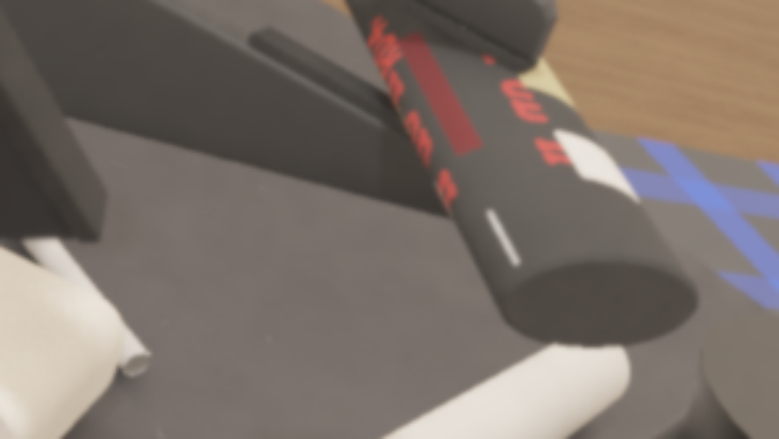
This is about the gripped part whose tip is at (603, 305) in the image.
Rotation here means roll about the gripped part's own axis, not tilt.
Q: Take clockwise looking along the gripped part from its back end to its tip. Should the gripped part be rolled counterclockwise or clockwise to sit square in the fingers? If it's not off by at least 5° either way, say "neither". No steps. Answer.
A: counterclockwise
